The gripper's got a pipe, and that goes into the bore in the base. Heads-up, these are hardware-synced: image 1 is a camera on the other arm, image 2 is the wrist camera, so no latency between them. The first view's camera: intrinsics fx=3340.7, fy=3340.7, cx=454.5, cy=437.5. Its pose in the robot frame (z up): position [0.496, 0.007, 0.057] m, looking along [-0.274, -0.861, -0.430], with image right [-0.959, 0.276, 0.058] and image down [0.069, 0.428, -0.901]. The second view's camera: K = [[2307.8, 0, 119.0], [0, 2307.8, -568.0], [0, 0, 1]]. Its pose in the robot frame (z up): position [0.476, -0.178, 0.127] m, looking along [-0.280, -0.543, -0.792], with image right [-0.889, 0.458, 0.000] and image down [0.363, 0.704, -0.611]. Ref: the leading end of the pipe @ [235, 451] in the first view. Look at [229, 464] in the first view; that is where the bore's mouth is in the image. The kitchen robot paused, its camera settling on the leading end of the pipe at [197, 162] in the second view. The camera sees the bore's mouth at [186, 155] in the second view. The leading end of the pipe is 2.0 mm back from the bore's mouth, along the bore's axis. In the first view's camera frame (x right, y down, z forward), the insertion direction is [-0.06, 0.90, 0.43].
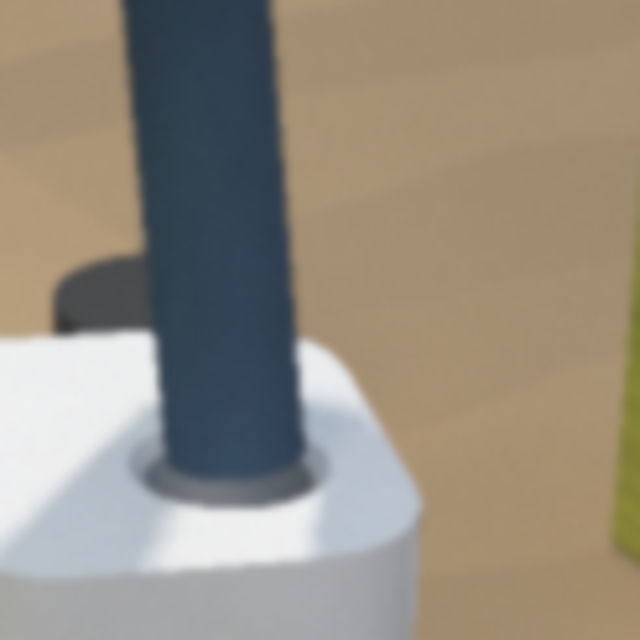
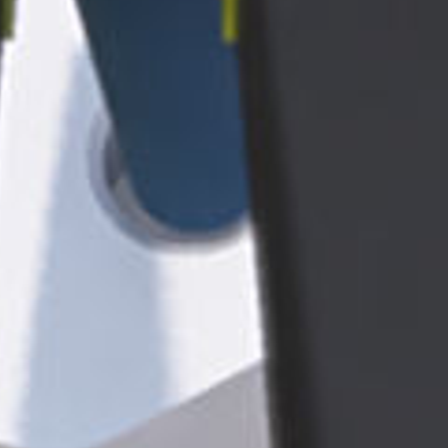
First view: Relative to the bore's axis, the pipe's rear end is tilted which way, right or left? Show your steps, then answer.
Bottom at [235, 451]
30 mm back along its center line: [206, 110]
If it were straight, that would be at [246, 113]
The difference has a component of 40.5 px left
At about 12.57 px/mm, that's 40.5 / 12.57 = 3.2 mm
Its rear end leans asin(3.2 / 30) = 6° that way, so its bottom points right
Final answer: Left

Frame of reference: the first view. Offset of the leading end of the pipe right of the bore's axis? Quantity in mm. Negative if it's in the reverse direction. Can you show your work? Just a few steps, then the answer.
Bottom at [235, 451], bore at [229, 464]
Gap along the axis ≈ 2.0 mm
Pushed straight in, it lands at [234, 473]
Its miss has a component of 5.1 px right
Scale that way ≈ 11.93 px/mm
Offset = 5.1 / 11.93 = 0.4 mm
Final answer: 0.4

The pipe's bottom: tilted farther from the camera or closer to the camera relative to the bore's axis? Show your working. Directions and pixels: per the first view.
If it were straight, the pipe would be seen about 64° from end-on
It's seen about 66° from end-on
Its rear end leans 66 - 64 = 2° farther from the camera, so its bottom points closer to the camera
Final answer: Closer

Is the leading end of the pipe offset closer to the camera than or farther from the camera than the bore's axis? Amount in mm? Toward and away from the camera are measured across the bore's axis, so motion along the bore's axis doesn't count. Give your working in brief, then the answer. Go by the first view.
The first view: bottom at [235, 451], bore at [229, 464]
The second view: bottom at [197, 162], bore at [186, 155]
Let g be the gap along the axis, d the offset away from the first view's camera, and s the offset to the right in the first view
s ≈ 0.4 mm
In the first view it looks 1.1 mm out along the axis: 0.9 g + 0.44 d = 1.1
In the second view it looks -0.6 mm out along the axis: 0.35 g + 0.89 d + 0.3 s = -0.6
Solving: g = 2.0 mm, d = -1.6 mm
Final answer: 1.6 mm closer
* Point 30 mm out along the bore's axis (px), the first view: [240, 129]
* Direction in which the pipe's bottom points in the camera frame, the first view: [0.05, 0.91, 0.41]
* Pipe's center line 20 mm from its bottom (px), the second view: [175, 70]
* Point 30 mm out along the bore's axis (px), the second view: [196, 10]
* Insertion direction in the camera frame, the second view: [0.00, 0.61, 0.79]
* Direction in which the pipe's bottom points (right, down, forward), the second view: [0.11, 0.61, 0.79]
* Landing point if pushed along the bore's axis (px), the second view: [196, 171]

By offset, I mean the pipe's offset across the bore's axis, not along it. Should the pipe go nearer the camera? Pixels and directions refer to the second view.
No
